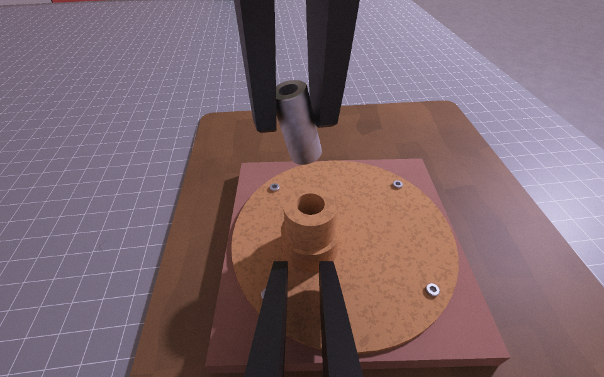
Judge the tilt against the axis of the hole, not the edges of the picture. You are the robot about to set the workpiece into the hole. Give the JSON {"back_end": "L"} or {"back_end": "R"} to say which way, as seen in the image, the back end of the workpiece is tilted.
{"back_end": "L"}
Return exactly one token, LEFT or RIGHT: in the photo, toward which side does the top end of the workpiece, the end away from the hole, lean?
LEFT
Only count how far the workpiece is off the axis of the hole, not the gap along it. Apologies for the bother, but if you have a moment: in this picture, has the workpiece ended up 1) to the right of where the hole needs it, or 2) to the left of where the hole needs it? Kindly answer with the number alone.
2
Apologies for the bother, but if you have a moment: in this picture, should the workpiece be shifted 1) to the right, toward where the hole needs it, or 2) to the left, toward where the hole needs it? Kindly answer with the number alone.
1
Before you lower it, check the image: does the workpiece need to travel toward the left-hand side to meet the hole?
No
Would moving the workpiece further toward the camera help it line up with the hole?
No
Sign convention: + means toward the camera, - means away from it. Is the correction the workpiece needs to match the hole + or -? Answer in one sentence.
The correction is -.
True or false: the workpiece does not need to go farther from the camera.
False
